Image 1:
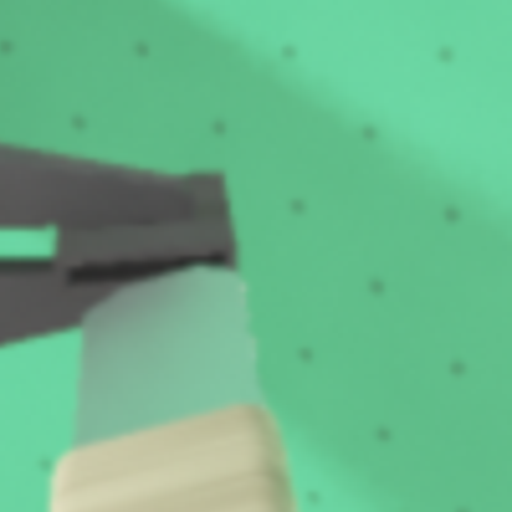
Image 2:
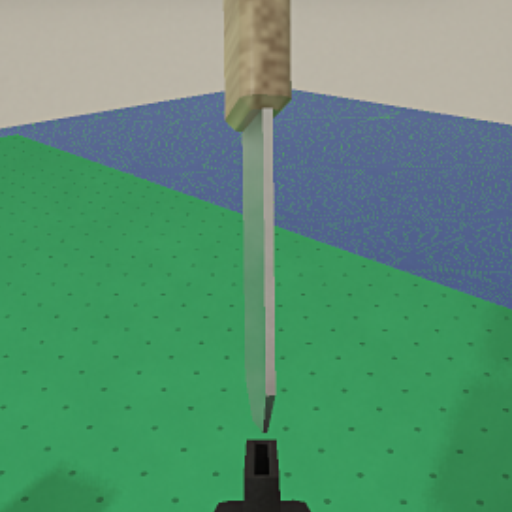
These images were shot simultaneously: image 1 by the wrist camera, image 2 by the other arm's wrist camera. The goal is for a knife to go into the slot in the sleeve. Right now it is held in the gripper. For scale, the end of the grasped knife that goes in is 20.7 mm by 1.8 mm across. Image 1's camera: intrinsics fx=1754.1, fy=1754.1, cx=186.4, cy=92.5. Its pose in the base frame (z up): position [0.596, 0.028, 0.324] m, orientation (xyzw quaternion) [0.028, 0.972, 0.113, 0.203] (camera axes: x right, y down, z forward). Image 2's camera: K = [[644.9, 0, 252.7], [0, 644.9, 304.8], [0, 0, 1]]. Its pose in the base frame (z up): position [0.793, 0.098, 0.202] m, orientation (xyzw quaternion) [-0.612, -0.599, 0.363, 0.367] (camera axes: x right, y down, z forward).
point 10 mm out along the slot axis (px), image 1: [146, 294]
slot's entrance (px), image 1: [146, 270]
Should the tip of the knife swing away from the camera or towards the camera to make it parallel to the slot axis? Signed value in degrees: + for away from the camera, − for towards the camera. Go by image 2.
0
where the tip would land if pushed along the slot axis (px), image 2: [259, 453]
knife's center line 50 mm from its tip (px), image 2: [256, 167]
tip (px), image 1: [161, 280]
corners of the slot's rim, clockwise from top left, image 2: [254, 441], [267, 441], [269, 474], [253, 474]
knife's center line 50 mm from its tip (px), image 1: [168, 427]
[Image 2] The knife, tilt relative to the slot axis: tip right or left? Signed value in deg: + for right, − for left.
0
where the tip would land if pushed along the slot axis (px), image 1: [161, 267]
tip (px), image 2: [259, 426]
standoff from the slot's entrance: 5.4 mm
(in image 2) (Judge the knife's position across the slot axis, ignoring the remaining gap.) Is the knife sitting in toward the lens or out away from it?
out
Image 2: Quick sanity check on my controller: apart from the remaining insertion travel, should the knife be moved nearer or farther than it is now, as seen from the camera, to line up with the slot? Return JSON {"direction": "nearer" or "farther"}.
{"direction": "nearer"}
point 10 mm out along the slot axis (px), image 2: [260, 405]
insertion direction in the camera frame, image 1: [-0.03, -0.21, 0.98]
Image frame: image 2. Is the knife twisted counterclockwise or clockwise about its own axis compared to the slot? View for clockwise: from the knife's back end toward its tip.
counterclockwise
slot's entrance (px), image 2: [261, 456]
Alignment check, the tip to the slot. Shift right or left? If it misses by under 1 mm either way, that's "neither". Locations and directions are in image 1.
left
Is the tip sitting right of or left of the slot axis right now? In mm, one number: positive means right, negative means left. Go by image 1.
2.0
